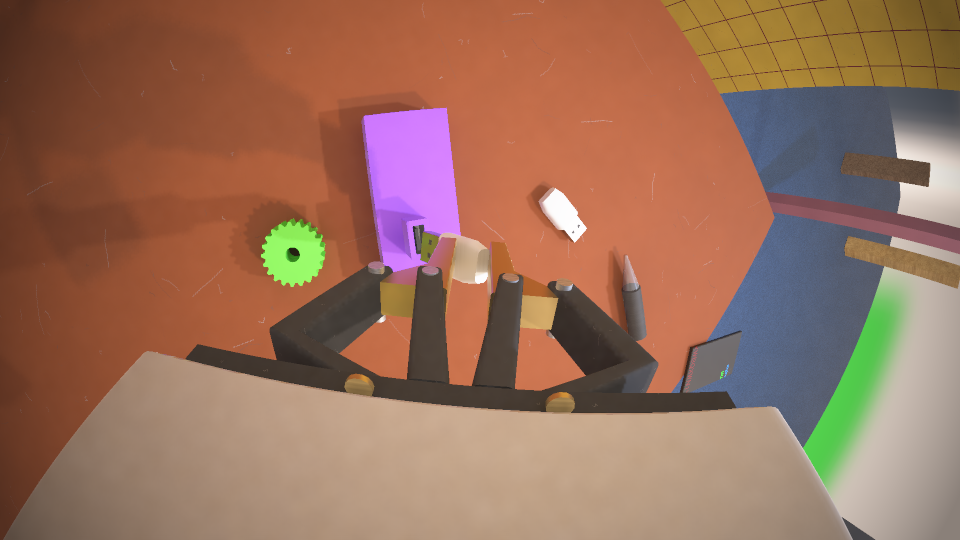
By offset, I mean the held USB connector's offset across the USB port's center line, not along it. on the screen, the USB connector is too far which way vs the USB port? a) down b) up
a

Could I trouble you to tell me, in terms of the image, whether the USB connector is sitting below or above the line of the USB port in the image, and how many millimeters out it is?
Below, 0.9 mm

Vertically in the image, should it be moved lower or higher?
Higher

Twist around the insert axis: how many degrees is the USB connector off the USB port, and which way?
12°, clockwise

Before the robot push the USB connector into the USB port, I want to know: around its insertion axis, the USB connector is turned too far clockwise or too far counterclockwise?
Too far clockwise

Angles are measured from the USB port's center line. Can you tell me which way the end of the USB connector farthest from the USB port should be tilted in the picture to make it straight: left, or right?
Left

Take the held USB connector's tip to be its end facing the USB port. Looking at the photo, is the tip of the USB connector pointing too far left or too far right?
It's pointing too far left.

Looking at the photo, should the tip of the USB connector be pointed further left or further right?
It should be pointed further right.

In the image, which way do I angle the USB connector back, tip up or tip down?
Tip down

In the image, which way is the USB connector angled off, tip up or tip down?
Tip up

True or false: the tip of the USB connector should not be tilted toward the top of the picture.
True
